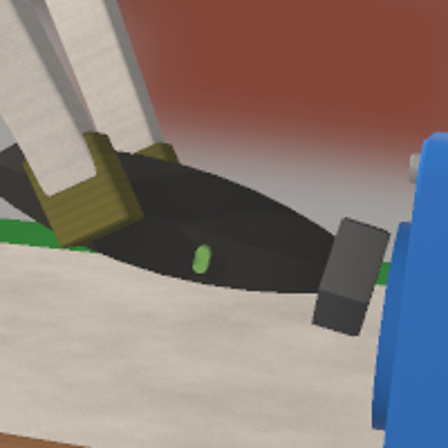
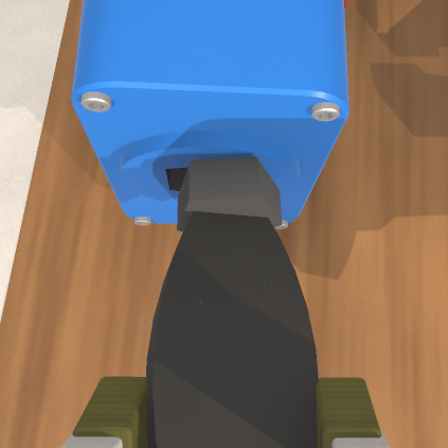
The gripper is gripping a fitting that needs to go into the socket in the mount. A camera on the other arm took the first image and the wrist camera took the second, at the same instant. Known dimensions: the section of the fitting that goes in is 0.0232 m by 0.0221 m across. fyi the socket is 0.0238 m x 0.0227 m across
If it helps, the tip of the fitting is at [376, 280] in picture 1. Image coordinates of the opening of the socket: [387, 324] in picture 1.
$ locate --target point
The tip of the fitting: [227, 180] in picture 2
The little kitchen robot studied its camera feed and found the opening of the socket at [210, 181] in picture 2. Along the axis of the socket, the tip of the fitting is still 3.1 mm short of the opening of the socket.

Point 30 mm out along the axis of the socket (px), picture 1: [242, 305]
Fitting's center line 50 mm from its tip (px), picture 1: [133, 204]
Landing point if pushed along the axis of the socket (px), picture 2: [227, 167]
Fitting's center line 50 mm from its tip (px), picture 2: [232, 419]
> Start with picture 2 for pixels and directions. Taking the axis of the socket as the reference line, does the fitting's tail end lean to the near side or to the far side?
Near side
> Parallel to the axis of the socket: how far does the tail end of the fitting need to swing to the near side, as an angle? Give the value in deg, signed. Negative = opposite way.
-10
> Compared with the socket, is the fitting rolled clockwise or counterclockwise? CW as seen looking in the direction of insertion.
Clockwise
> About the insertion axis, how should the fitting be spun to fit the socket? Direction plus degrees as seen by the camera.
CCW 12°
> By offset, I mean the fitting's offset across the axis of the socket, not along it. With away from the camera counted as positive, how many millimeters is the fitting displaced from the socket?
-9.5 mm
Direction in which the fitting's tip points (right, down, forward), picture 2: [-0.06, -0.87, 0.50]
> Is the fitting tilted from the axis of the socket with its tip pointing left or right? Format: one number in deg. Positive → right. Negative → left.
-2
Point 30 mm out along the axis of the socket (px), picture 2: [205, 308]
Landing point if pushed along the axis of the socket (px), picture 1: [391, 282]
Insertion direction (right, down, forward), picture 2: [0.00, -0.94, 0.34]
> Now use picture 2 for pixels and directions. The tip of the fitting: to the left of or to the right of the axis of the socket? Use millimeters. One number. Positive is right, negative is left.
3.9
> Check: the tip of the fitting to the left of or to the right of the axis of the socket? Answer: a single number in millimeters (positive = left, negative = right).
-3.9
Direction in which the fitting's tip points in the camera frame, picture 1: [0.95, 0.30, 0.04]
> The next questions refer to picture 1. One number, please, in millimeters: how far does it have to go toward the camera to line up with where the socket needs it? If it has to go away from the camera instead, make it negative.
-5.7 mm
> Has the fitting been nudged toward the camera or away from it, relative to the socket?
Toward it
